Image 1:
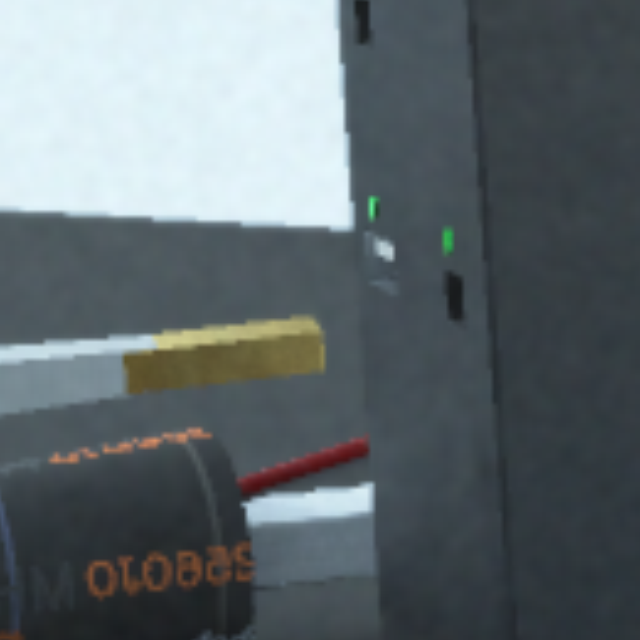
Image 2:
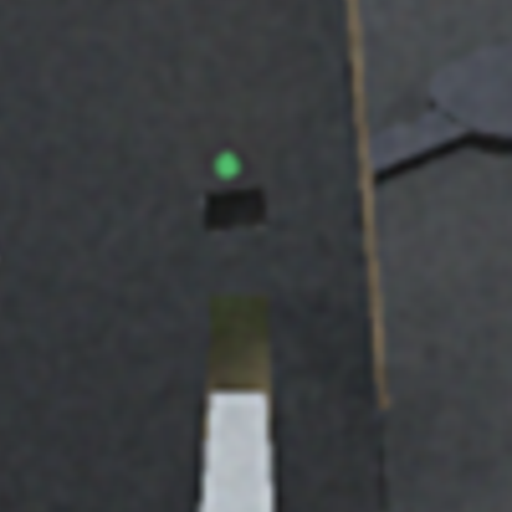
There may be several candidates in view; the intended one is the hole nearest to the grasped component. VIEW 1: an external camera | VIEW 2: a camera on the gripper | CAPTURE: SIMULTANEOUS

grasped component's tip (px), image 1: (319, 343)
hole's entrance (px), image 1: (455, 299)
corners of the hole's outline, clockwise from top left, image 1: (445, 270), (461, 278), (464, 328), (448, 319)
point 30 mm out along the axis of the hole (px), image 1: (104, 333)
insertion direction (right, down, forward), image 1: [0.99, -0.09, 0.13]
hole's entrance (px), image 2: (233, 210)
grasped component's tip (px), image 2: (239, 308)
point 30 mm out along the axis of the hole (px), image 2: (247, 414)
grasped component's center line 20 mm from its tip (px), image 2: (237, 460)
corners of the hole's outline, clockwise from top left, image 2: (199, 194), (262, 187), (267, 225), (204, 233)
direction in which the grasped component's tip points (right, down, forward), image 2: [0.02, -0.69, 0.72]
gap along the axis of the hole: 11.9 mm
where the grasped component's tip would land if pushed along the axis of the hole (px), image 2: (234, 234)
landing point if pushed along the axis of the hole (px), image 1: (456, 330)

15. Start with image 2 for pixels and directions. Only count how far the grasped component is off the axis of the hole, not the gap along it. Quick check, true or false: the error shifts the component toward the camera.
False

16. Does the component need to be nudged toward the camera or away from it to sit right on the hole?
Toward it
